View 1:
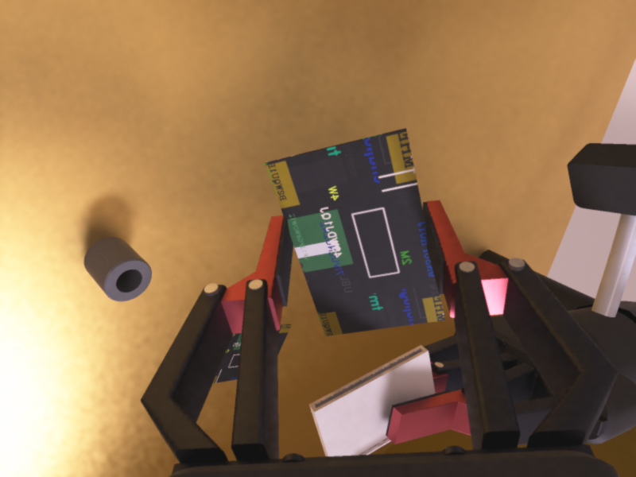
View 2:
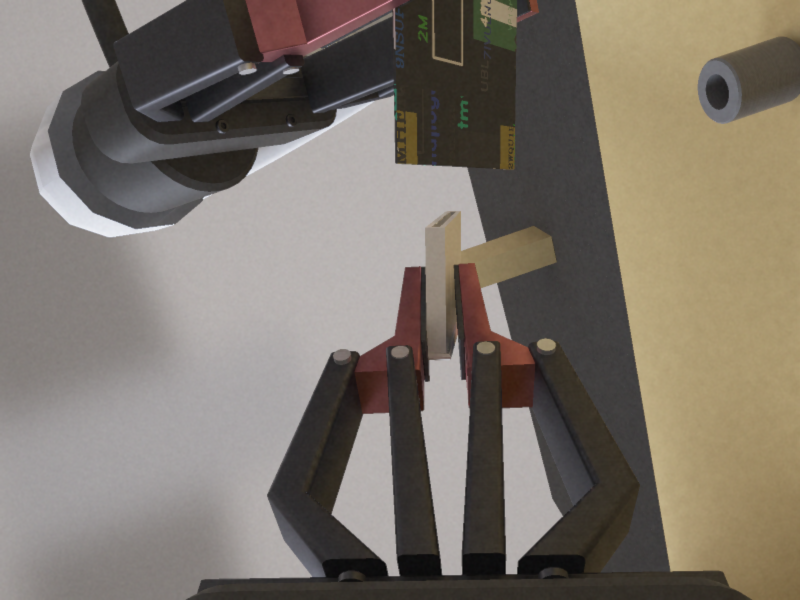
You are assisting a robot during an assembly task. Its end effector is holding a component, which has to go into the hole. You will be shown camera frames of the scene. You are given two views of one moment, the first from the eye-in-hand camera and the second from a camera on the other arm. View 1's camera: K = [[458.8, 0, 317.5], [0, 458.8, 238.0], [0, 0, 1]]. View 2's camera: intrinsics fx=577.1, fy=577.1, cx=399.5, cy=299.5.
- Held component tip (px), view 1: (383, 328)
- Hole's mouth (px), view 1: (370, 376)
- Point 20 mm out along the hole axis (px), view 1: (362, 340)
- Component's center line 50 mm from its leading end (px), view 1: (356, 231)
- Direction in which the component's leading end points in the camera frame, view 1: [0.28, 0.86, 0.43]
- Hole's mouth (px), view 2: (445, 218)
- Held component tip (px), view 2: (461, 167)
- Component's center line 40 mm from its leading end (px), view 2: (461, 18)
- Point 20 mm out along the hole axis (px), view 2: (444, 153)
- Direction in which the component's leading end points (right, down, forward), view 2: [0.02, 0.99, 0.17]
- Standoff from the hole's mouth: 15.7 mm
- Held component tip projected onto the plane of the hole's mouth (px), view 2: (461, 221)
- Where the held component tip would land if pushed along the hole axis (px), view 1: (389, 355)
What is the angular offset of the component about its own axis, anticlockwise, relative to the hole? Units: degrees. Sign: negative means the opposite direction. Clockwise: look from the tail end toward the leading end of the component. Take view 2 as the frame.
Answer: -34
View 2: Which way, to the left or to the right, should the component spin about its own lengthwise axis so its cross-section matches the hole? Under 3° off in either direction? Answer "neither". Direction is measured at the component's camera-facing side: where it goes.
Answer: Right
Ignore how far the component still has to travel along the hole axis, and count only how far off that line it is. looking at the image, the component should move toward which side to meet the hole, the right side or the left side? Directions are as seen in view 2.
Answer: the left side
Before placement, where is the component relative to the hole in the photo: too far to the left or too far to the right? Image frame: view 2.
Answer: It's too far to the right.
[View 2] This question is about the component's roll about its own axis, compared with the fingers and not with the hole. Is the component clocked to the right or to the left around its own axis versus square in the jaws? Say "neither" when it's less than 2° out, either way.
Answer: Left
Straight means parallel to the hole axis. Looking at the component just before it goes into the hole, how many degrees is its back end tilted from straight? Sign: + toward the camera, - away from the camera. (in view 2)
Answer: -3°
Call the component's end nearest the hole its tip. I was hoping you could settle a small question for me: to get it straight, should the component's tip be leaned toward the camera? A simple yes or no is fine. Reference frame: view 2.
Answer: No
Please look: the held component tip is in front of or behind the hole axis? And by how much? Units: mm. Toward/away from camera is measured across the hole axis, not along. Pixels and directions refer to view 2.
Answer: In front, 14.3 mm
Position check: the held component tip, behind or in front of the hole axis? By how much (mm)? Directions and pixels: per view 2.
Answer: In front, 14.3 mm
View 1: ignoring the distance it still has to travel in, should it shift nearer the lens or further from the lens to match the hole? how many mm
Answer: nearer the lens, 11.2 mm
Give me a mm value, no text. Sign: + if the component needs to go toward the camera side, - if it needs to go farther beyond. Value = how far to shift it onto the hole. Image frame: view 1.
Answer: 11.2
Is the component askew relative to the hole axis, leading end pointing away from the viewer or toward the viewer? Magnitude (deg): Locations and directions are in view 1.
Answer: Away, 1°
